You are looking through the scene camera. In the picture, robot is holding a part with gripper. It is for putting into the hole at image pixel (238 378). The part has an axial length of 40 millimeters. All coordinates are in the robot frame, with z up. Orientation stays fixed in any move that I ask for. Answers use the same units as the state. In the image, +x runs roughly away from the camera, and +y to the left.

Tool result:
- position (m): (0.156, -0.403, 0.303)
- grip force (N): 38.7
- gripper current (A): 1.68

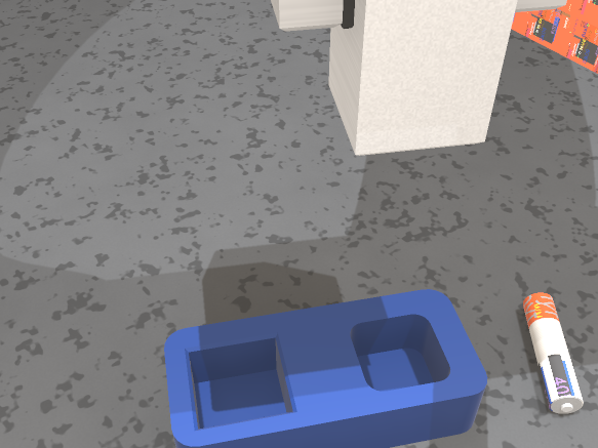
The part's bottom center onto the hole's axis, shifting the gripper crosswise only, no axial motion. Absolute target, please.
(0.153, -0.362, 0.303)
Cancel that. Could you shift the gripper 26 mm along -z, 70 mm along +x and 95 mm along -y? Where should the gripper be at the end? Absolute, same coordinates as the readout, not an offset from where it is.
(0.226, -0.498, 0.277)
